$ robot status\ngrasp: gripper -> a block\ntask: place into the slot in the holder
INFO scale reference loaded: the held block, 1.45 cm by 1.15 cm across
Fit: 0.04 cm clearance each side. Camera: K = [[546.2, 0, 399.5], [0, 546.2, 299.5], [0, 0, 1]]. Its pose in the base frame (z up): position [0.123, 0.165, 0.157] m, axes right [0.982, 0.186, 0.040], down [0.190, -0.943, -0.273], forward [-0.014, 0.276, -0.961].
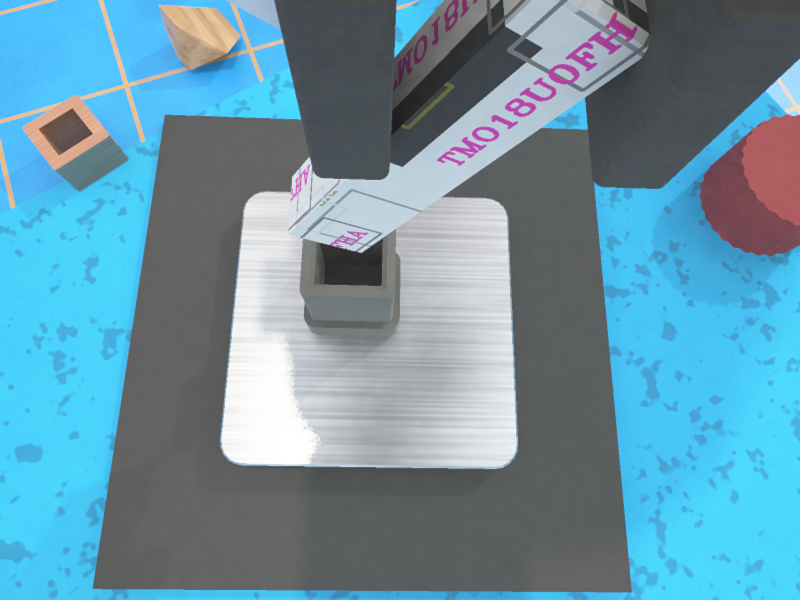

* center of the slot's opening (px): (348, 258)
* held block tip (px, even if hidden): (325, 217)
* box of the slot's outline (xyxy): [313, 232, 382, 284]
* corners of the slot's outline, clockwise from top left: (316, 232), (382, 234), (381, 284), (313, 282)
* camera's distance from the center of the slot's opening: 12.5 cm
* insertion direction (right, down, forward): [-0.04, 0.27, 0.96]
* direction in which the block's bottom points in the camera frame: [-0.54, 0.27, 0.80]
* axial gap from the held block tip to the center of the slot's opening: 24 mm
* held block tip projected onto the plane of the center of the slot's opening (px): (335, 260)
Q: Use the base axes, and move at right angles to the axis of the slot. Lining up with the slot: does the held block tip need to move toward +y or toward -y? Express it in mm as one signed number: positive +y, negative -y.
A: 1
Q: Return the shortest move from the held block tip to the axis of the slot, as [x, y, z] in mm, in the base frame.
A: [2.9, 1.2, 0.0]
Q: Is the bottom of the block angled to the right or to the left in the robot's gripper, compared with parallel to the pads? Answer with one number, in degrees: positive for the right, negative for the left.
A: -30
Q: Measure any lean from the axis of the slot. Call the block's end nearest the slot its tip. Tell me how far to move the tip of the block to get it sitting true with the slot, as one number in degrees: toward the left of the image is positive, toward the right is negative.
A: -30°
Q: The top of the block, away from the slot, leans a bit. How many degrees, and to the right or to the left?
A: 30° to the right
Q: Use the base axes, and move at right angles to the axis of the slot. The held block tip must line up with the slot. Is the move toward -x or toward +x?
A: +x
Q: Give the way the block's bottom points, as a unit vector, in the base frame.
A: [-0.49, -0.13, -0.86]
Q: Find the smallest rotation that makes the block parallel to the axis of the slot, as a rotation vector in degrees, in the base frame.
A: [8, -30, 0]
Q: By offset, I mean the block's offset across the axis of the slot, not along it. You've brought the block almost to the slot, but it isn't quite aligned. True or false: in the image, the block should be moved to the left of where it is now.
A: False
